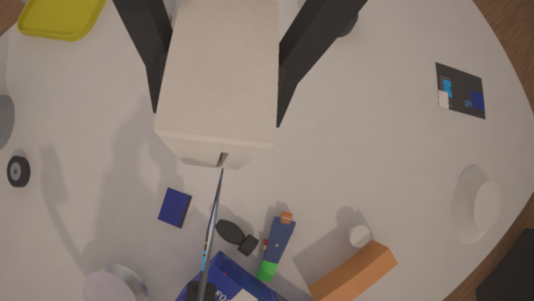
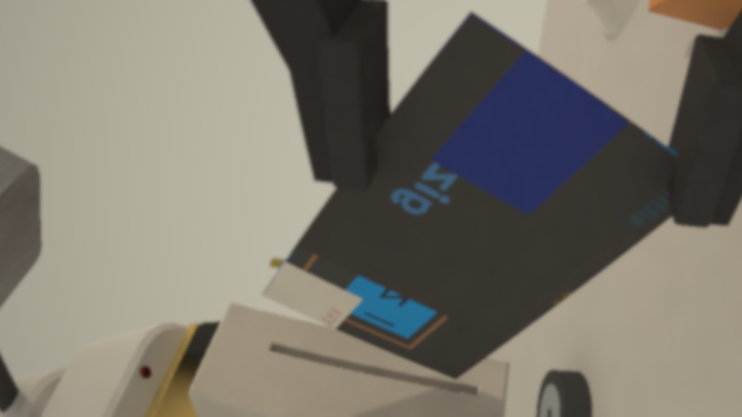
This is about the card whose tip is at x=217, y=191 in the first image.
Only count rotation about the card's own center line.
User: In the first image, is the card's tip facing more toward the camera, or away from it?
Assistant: Toward
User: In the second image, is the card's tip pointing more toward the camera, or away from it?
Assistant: Away
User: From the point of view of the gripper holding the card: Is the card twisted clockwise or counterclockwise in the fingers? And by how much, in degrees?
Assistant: Counterclockwise, 5 degrees
